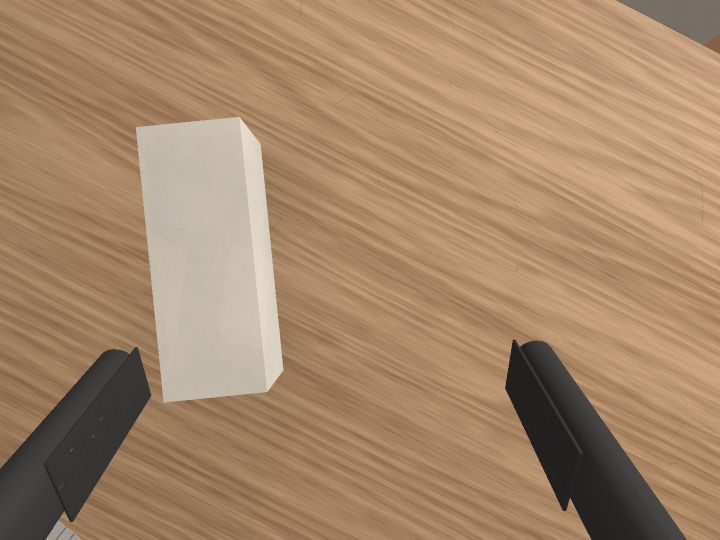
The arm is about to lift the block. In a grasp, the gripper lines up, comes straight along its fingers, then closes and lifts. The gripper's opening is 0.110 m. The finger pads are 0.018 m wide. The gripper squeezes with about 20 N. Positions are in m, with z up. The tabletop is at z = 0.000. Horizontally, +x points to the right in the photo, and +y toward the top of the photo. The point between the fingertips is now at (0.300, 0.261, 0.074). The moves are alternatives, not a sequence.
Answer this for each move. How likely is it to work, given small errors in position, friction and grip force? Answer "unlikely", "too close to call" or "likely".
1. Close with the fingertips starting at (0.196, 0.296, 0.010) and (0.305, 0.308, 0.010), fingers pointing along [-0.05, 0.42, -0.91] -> likely
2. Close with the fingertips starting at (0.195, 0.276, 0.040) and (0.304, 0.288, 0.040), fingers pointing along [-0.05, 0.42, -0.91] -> too close to call
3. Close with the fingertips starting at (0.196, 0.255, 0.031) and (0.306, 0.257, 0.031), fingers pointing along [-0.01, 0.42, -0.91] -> likely
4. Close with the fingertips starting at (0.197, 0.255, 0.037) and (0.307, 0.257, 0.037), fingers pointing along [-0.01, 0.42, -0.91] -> likely
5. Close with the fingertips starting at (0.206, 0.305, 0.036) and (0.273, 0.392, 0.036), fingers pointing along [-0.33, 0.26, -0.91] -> unlikely
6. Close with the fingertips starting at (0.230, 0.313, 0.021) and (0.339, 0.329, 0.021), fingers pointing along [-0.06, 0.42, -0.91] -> unlikely
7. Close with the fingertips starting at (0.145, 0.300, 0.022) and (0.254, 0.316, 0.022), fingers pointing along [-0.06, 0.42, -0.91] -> unlikely
